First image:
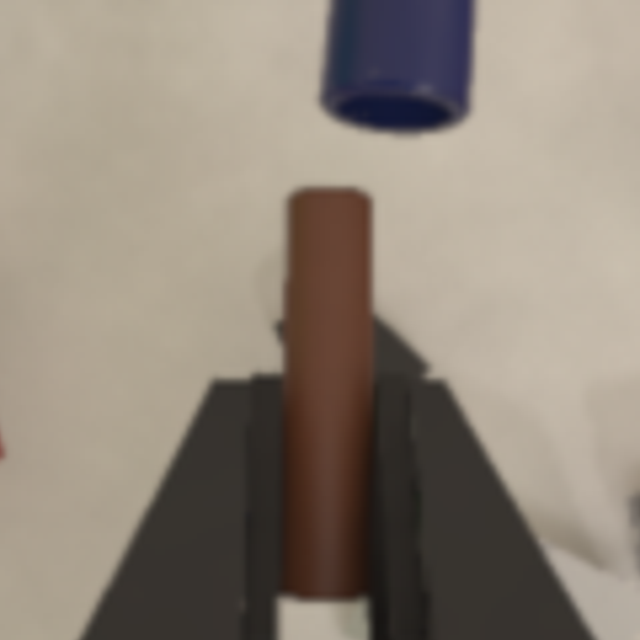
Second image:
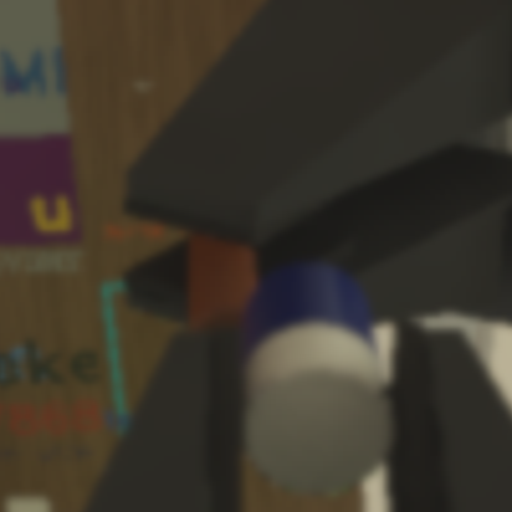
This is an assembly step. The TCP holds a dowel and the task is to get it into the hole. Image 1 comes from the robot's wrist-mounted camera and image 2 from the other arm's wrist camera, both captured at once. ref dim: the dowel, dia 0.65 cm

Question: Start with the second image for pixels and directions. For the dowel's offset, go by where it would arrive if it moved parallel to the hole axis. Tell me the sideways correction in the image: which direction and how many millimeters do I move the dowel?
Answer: Right, 7.2 mm

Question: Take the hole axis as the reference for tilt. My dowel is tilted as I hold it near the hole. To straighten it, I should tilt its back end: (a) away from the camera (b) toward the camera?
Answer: a

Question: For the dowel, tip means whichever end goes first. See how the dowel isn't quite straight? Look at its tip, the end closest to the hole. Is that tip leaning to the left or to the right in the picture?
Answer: Right

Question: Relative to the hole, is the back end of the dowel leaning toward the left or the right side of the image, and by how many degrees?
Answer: Toward the left side, 2 degrees

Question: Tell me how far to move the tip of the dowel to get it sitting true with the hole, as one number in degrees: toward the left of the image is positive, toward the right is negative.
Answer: 2°

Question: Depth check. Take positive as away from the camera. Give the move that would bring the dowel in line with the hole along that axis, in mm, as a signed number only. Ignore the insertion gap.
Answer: -3.6

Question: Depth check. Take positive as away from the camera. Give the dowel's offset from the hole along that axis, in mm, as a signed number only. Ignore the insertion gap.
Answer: +3.6
